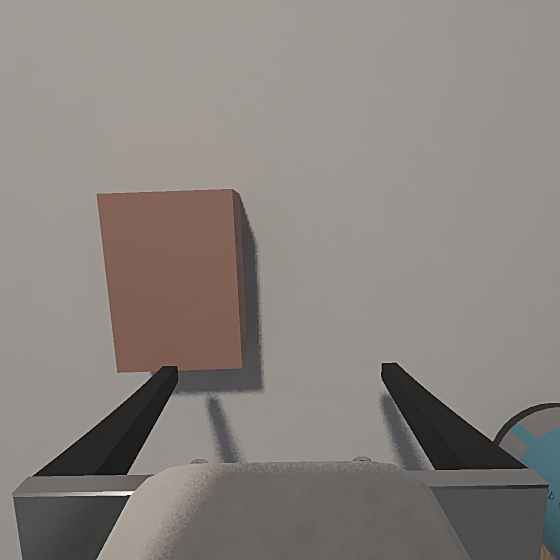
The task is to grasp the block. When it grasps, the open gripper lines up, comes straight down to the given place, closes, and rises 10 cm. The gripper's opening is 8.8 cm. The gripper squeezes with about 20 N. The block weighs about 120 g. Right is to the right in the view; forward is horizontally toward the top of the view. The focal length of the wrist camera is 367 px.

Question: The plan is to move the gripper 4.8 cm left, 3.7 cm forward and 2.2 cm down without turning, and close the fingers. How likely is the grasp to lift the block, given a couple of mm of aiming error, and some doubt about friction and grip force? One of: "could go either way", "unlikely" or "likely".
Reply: likely

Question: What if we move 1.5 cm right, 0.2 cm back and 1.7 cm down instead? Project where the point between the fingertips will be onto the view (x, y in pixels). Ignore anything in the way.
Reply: (309, 360)
